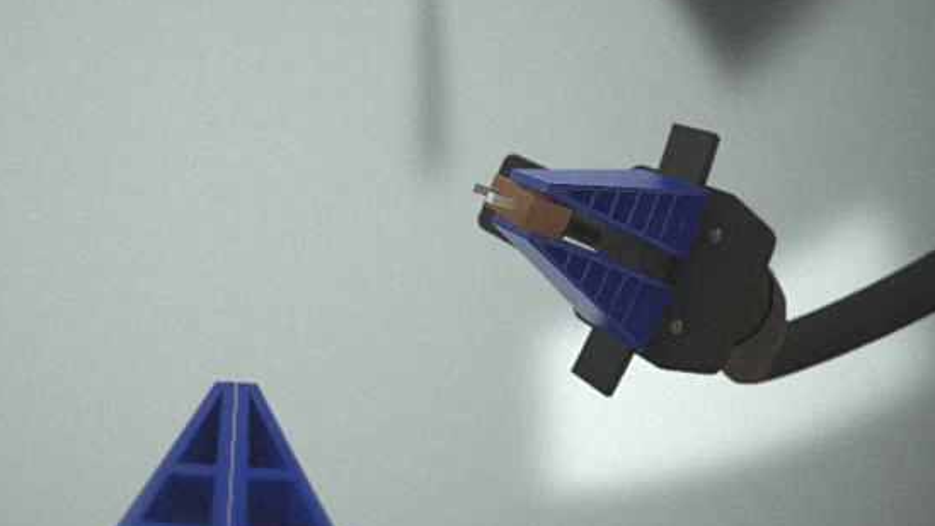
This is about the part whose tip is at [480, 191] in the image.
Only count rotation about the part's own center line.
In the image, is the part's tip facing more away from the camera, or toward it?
toward
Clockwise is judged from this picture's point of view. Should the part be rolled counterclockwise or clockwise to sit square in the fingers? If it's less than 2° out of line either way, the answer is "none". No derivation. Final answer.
counterclockwise
